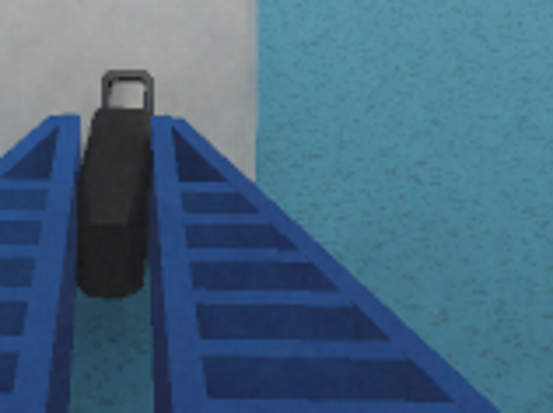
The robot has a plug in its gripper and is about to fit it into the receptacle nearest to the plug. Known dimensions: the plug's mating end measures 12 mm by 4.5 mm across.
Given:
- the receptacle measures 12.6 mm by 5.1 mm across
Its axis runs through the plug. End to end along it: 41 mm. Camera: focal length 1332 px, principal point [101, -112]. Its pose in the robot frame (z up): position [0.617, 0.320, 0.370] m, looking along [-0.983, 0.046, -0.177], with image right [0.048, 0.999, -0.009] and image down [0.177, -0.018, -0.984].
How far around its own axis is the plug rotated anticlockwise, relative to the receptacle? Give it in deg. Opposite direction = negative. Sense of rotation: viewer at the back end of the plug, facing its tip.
-1
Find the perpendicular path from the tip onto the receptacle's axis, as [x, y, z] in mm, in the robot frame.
[0.0, 0.0, -0.3]
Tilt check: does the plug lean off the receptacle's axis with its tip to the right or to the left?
right
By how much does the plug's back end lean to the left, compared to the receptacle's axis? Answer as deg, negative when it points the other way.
3
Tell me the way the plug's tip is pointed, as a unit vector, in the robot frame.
[-0.99, 0.12, 0.02]
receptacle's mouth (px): [127, 121]
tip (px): [127, 123]
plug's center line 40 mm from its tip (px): [106, 257]
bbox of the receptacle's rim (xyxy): [108, 77, 146, 164]
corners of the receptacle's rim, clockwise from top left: [108, 77], [145, 77], [146, 163], [109, 164]
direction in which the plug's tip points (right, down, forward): [0.08, -0.19, 0.98]
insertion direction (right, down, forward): [0.02, -0.18, 0.98]
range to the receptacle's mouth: 18.9 cm
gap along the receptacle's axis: 1.6 mm
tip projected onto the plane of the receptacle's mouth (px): [127, 119]
